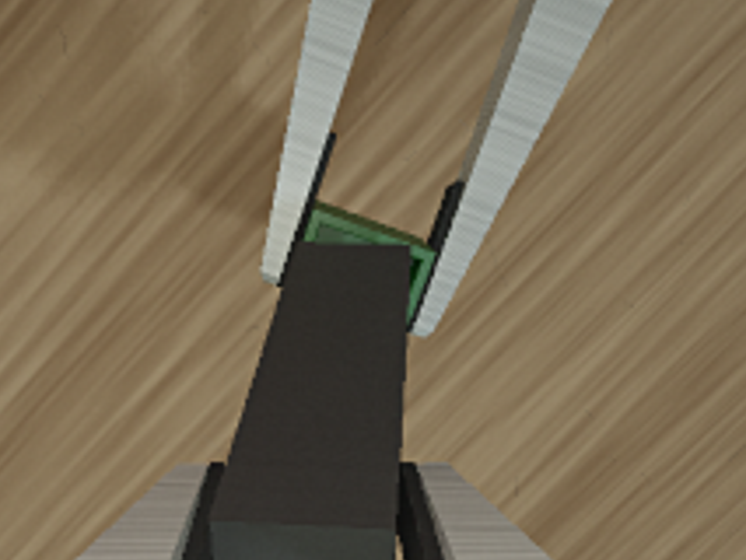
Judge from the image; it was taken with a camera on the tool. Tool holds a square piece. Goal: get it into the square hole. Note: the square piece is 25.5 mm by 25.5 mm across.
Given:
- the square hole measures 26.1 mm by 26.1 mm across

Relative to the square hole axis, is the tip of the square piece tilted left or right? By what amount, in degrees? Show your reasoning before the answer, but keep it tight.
Tip at (353,296)
50 mm back along its center line: (335,405)
If it were straight, that would be at (364,342)
The difference has a component of 28.3 px left
At about 5.42 px/mm, that's 28.3 / 5.42 = 5.2 mm
Its back end leans asin(5.2 / 50) = 6° that way, so its tip points right
Answer: 6° right

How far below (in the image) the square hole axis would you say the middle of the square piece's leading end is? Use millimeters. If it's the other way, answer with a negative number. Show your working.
Tip at (353,296), square hole at (352,293)
Gap along the axis ≈ 17.7 mm
Pushed straight in, it lands at (350,284)
Its miss has a component of 8.5 px up in the image
Scale that way ≈ 4.08 px/mm
Offset = 8.5 / 4.08 = 2.1 mm
Answer: -2.1

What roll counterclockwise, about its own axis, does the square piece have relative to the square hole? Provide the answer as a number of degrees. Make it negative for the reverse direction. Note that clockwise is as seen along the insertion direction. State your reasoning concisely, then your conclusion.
Across its tip, its midline runs from (298,295) to (409,298)
Matched to the square hole, that would run from (300,277) to (405,315)
So it's rolled about 20° counterclockwise
Answer: 20

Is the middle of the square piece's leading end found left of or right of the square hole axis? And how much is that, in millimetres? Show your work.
Tip at (353,296), square hole at (352,293)
Gap along the axis ≈ 17.7 mm
Pushed straight in, it lands at (350,284)
Its miss has a component of 2.7 px left
Scale that way ≈ 4.05 px/mm
Offset = 2.7 / 4.05 = 0.7 mm
Answer: 0.7 mm left

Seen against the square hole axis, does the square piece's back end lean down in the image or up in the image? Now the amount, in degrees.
14° down

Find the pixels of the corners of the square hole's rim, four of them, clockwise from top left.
(320,223), (421,260), (383,359), (285,325)

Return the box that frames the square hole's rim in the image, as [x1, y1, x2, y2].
[285, 223, 421, 359]

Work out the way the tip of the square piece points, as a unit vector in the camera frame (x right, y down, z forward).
[0.11, -0.57, 0.82]

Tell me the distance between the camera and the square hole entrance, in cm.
24.6 cm
